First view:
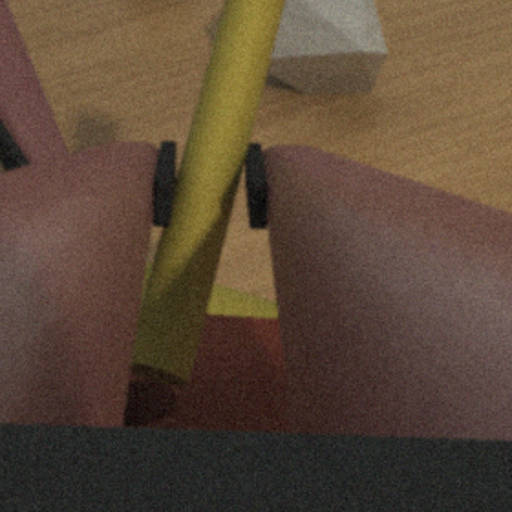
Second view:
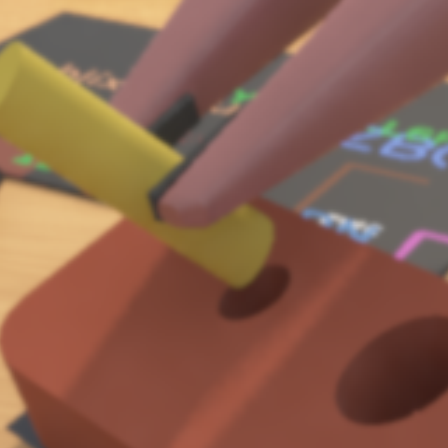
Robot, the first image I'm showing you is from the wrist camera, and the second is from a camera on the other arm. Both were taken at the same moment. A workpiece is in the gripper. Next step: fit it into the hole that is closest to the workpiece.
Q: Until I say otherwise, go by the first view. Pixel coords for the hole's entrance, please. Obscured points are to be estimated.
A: (136,402)
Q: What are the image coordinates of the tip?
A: (156,375)
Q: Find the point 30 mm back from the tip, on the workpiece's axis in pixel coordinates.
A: (231,90)
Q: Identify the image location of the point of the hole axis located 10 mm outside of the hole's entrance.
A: (138,301)
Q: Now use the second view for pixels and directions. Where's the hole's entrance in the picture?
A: (254,292)
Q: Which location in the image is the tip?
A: (251,252)
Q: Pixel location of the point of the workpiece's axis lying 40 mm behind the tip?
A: (39,110)
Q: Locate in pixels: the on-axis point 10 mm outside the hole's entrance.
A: (239,237)
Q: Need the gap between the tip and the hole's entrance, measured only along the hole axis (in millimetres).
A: 4 mm
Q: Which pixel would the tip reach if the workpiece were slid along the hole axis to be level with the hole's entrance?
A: (256,273)
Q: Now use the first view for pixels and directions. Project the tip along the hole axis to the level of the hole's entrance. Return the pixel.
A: (155,415)
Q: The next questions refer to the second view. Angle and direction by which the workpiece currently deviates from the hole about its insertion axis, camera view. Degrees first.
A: 6.6° counterclockwise
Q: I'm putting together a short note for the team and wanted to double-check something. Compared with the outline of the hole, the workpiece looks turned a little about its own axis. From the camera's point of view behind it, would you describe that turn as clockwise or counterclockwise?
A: Counterclockwise
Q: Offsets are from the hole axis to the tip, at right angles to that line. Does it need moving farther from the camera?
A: No.
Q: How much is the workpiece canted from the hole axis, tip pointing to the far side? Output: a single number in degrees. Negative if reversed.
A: 8.3
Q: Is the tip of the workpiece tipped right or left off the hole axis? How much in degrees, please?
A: right, 29.5°
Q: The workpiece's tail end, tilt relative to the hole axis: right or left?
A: left
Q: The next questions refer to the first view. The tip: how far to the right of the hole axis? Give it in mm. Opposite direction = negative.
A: 2
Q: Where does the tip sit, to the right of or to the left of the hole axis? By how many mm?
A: right, 2 mm
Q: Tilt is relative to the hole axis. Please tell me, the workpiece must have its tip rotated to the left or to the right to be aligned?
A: To the right.
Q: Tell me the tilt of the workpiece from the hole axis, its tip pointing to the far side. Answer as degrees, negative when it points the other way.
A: -27.0
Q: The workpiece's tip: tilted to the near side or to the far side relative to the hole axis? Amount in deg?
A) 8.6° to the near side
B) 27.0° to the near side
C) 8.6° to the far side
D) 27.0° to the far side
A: B
